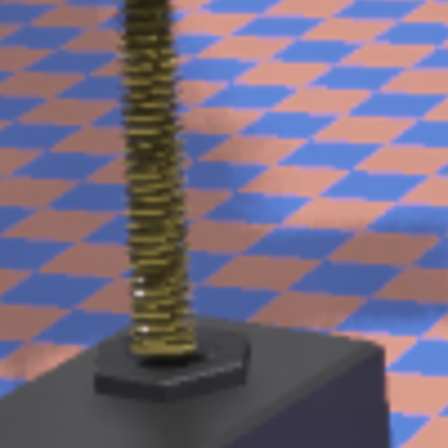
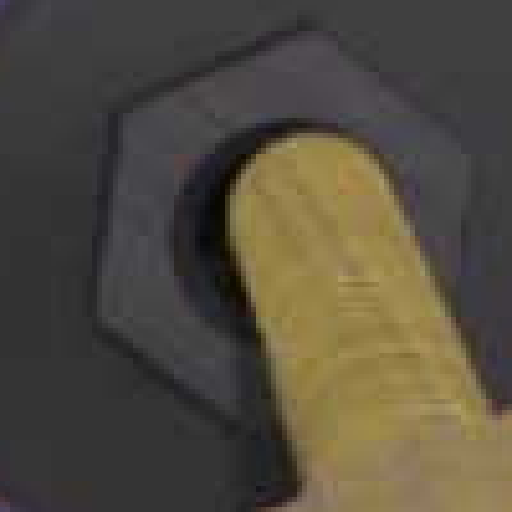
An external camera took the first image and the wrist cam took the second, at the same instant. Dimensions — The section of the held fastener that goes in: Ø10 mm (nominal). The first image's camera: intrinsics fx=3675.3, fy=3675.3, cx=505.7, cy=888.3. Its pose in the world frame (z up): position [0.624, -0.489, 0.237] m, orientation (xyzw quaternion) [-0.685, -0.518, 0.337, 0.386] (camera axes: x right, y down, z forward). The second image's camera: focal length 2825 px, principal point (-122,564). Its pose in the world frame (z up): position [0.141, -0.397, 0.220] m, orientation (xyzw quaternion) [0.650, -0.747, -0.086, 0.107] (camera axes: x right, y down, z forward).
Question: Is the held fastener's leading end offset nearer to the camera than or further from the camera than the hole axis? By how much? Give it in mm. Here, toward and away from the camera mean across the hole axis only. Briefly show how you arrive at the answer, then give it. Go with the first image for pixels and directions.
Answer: The first image: leading end at (163,349), hole at (171,352)
The second image: leading end at (309,209), hole at (286,236)
Let g be the gap along the axis, d the offset away from the first image's camera, and s the offset to the right in the first image
s ≈ -1.1 mm
In the first image it looks 0.4 mm out along the axis: 0.94 g + 0.34 d = 0.4
In the second image it looks -2.1 mm across the axis (down is positive): 0.77 d + 0.64 s = -2.1
Solving: g = 1.1 mm, d = -1.8 mm
Answer: Nearer, 1.8 mm
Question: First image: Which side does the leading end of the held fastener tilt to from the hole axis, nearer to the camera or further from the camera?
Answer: Nearer
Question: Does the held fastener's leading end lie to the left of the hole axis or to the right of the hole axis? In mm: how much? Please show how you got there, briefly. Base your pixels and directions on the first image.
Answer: Leading end at (163,349), hole at (171,352)
Gap along the axis ≈ 1.1 mm
Pushed straight in, it lands at (164,357)
Its miss has a component of 7.8 px to the left
Scale that way ≈ 6.81 px/mm
Offset = 7.8 / 6.81 = 1.1 mm
Answer: Left, 1.1 mm
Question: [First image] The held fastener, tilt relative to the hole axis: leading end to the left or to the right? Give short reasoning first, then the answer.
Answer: Leading end at (163,349)
30 mm back along its center line: (153,142)
If it were straight, that would be at (141,151)
The difference has a component of 12.8 px to the right
At about 6.97 px/mm, that's 12.8 / 6.97 = 1.8 mm
Its rear end leans asin(1.8 / 30) = 3° that way, so its leading end points to the left
Answer: Left
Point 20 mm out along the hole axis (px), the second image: (356,295)
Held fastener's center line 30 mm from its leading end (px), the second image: (383,415)
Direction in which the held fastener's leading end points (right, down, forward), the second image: [0.01, -0.46, 0.89]
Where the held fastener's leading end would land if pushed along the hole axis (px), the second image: (306,206)
